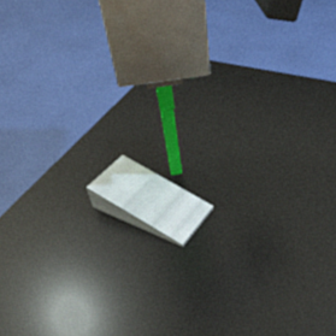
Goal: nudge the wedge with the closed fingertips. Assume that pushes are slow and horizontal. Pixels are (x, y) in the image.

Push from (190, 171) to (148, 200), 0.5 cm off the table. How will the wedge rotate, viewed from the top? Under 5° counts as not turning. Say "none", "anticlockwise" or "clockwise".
clockwise
